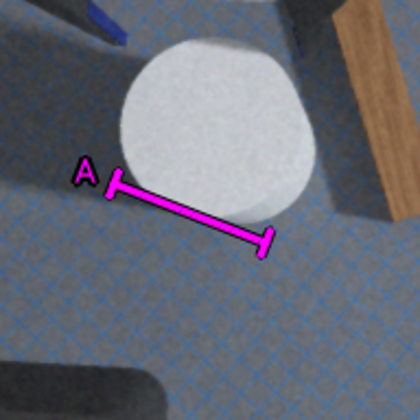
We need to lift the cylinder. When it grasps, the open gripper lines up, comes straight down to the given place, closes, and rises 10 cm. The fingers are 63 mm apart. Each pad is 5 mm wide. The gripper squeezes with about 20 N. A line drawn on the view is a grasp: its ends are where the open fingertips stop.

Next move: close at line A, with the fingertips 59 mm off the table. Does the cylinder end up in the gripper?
No.
